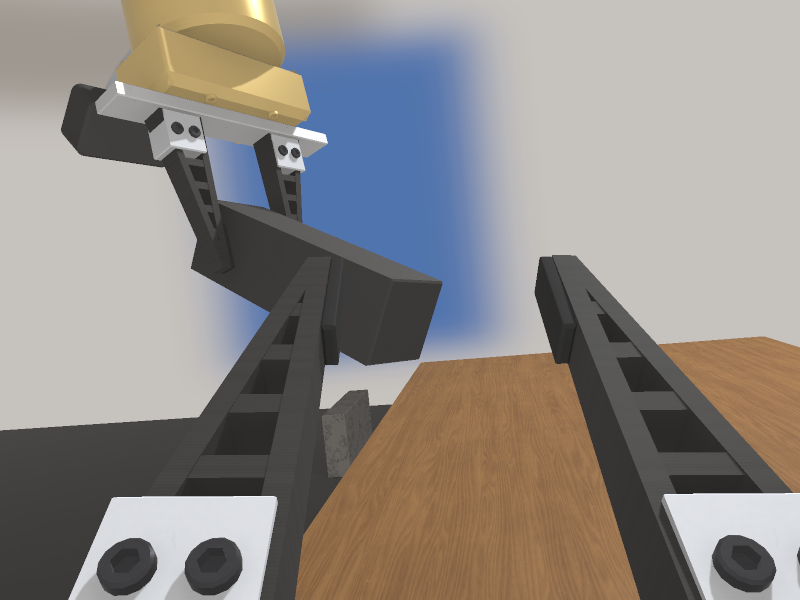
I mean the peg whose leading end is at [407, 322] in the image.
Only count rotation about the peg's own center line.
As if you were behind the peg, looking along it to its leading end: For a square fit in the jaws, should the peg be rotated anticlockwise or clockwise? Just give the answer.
Clockwise
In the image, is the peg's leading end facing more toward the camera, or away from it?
Toward
